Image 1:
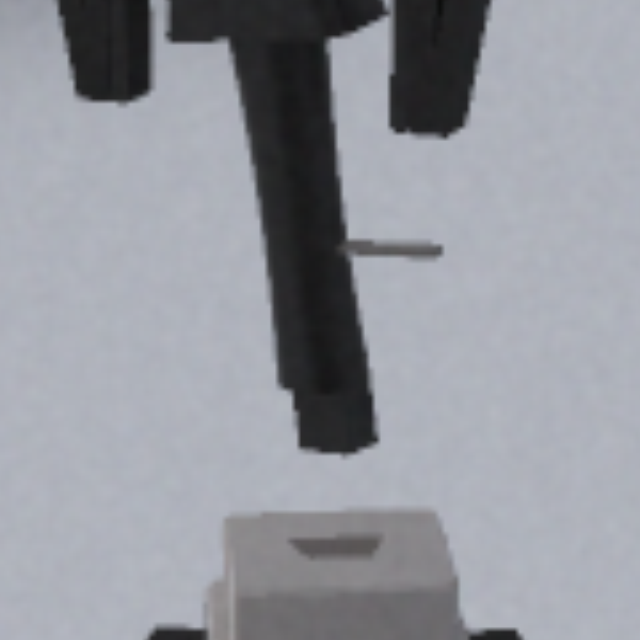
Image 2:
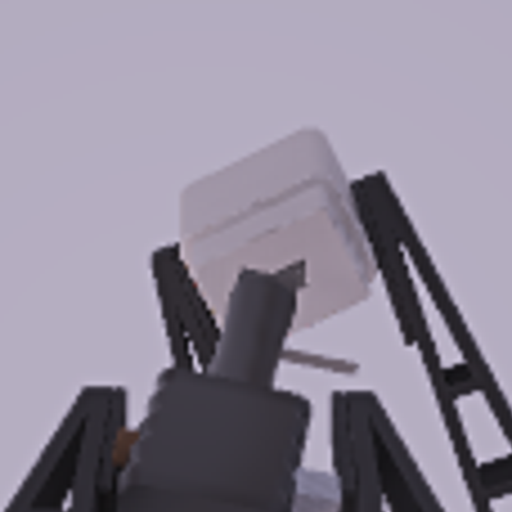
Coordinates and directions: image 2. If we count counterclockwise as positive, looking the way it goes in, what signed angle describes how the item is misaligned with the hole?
-36°

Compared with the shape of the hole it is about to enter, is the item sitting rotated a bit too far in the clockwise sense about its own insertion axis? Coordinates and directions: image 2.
Yes

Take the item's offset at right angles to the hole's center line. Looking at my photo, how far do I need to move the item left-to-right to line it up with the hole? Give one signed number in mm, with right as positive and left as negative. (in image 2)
+1 mm

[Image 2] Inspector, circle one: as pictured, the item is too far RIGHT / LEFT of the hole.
Left

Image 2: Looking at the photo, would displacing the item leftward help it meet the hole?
No

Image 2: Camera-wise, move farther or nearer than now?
Farther

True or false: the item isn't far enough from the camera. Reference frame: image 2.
True

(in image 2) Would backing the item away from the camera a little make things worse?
No

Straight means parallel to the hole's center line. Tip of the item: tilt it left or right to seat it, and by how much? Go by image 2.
Left by 9°
